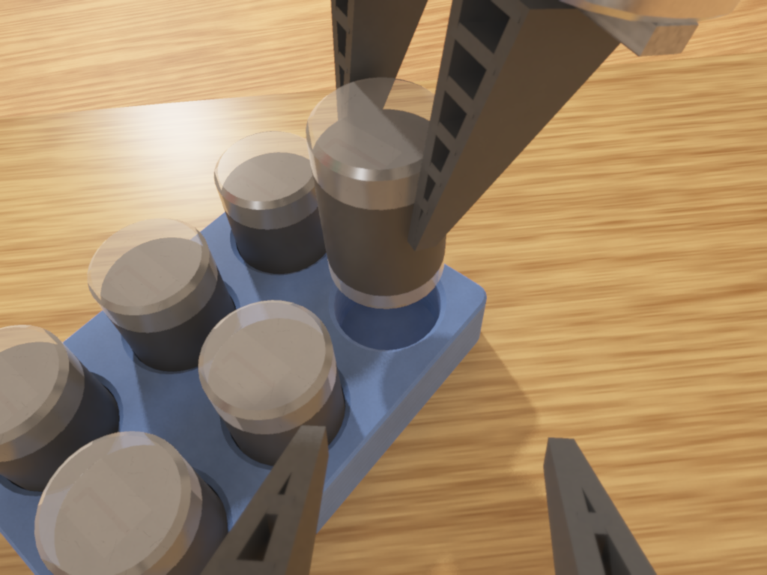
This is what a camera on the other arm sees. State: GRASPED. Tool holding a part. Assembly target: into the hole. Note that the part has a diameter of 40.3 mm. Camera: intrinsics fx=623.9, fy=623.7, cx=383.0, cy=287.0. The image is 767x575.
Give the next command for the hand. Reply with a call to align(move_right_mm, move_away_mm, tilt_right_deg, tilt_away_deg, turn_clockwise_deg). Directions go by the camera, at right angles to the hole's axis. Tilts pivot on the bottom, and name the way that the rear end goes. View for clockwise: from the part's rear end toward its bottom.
align(-0.4, 0.3, 0, 0, 0)
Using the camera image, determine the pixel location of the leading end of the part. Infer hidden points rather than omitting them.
(386, 263)
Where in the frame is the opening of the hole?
(387, 300)
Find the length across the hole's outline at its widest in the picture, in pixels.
107 px
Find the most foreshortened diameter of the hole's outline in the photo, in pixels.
90 px
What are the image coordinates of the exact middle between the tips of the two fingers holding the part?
(384, 194)
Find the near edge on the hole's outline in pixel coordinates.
(389, 347)
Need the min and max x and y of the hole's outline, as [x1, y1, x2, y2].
[333, 257, 441, 347]
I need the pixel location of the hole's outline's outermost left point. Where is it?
(333, 302)
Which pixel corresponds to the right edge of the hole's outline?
(440, 297)
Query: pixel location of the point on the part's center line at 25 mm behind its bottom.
(384, 217)
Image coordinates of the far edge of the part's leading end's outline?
(384, 224)
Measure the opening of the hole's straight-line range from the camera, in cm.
24.0 cm
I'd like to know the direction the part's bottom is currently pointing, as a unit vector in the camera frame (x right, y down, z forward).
[0.03, 0.56, 0.83]
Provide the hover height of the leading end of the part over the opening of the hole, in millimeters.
24.3 mm
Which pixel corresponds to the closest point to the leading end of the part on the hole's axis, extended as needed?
(385, 262)
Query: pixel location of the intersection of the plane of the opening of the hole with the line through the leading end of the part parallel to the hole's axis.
(388, 300)
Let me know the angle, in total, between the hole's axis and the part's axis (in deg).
0°
